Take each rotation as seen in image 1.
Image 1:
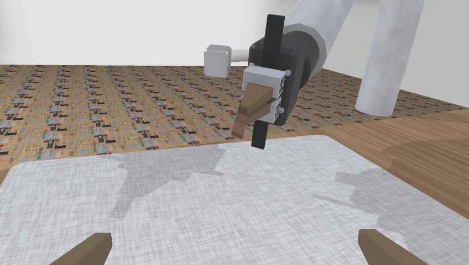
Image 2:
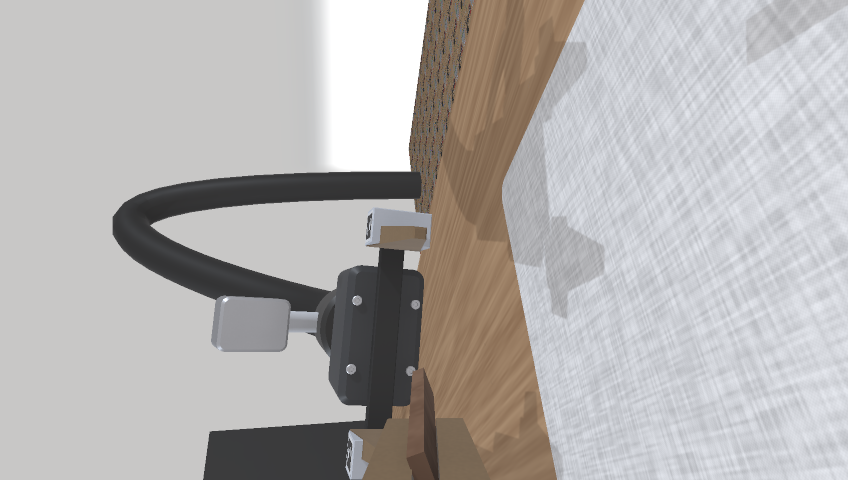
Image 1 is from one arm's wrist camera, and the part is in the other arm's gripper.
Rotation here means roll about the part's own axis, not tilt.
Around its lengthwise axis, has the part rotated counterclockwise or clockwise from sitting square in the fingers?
clockwise
